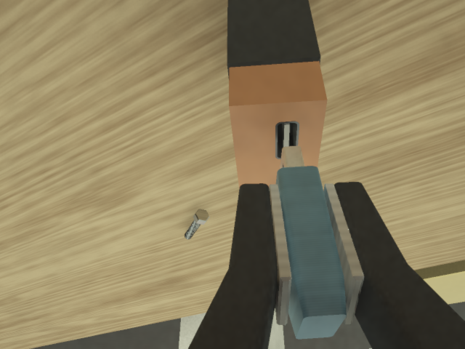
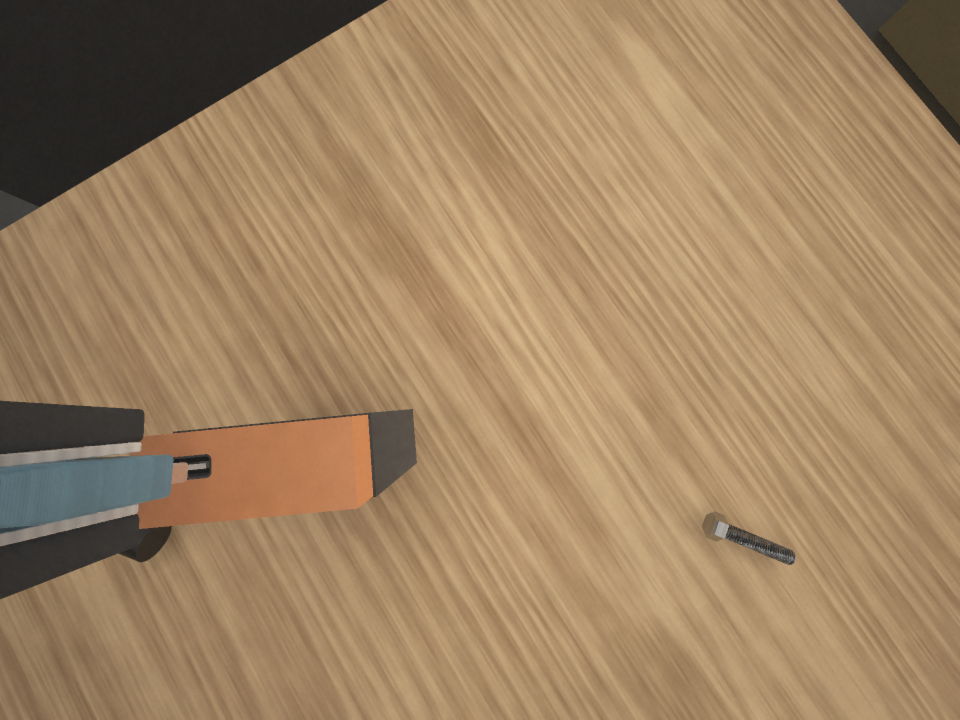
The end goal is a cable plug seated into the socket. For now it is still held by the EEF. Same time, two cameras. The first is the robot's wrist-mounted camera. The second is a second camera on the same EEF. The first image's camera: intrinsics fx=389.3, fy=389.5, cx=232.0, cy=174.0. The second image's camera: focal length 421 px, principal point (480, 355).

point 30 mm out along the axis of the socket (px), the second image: (53, 496)
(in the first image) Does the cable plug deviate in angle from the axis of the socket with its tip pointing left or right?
left
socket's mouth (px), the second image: (183, 468)
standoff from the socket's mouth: 6.7 mm
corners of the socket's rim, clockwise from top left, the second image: (156, 460), (209, 455), (209, 475), (156, 480)
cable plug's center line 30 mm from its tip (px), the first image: (312, 287)
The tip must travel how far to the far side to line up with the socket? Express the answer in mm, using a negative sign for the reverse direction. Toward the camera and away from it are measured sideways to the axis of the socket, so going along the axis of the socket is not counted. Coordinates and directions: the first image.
0.0
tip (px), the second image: (161, 472)
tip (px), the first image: (289, 162)
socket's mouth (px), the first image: (286, 141)
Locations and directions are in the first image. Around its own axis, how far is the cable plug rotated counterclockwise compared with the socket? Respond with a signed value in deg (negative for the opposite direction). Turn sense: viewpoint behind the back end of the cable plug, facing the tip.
-3
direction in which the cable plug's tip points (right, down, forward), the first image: [-0.06, -0.80, 0.60]
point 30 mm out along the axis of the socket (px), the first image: (299, 255)
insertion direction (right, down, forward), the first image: [0.00, -0.80, 0.60]
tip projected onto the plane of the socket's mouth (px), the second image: (183, 468)
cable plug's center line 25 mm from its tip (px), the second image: (42, 489)
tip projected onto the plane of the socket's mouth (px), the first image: (286, 141)
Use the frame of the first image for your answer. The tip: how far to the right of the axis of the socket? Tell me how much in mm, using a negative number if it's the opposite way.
0.0
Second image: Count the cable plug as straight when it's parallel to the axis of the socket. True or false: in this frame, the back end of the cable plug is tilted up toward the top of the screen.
True
